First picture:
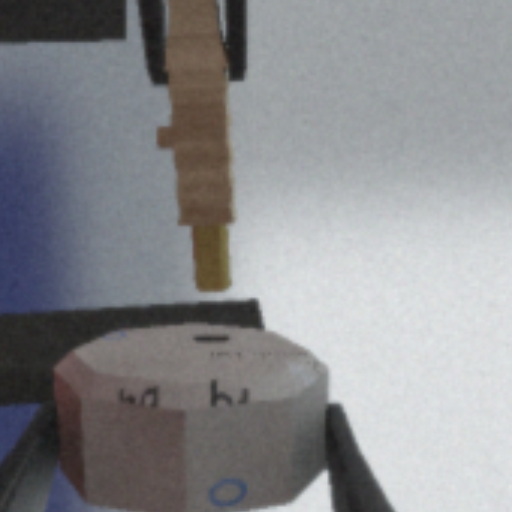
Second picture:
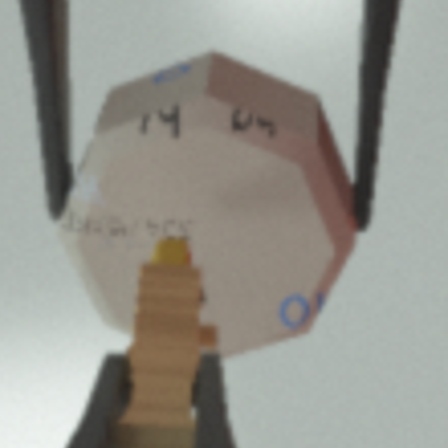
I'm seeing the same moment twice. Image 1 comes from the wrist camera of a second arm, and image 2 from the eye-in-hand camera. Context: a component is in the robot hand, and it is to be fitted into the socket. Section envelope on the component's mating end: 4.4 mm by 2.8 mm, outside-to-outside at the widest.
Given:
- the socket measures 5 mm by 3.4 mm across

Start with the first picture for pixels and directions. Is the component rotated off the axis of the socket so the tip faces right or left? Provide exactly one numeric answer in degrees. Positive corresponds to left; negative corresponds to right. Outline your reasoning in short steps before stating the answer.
Tip at [212, 289]
30 mm back along its center line: [195, 24]
If it were straight, that would be at [210, 24]
The difference has a component of 15.2 px left
At about 8.95 px/mm, that's 15.2 / 8.95 = 1.7 mm
Its back end leans asin(1.7 / 30) = 3° that way, so its tip points right
So: -3

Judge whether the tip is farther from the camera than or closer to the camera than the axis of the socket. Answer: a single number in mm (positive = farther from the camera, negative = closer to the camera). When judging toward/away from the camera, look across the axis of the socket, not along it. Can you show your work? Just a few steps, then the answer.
The first picture: tip at [212, 289], socket at [211, 339]
The second picture: tip at [172, 248], socket at [184, 290]
Let g be the gap along the axis, d the offset away from the first picture's camera, and s the offset to the right in the first picture
s ≈ 0.2 mm
In the first picture it looks 5.9 mm out along the axis: 0.97 g + 0.24 d = 5.9
In the second picture it looks -4.3 mm out along the axis: 0.5 g + 0.85 d + 0.16 s = -4.3
Solving: g = 8.6 mm, d = -10.2 mm
So: -10.2
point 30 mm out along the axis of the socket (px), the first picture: [209, 101]
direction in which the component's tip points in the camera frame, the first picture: [0.06, 0.94, 0.34]
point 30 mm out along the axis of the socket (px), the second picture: [159, 436]
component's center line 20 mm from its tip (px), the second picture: [165, 344]
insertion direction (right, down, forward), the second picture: [0.05, -0.58, 0.81]
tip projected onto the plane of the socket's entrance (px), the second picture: [179, 213]
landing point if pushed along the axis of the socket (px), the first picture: [213, 359]

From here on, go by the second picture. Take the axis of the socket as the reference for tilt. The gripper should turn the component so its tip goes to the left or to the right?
So the tip goes to the right.

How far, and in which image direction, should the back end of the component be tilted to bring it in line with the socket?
3° to the left
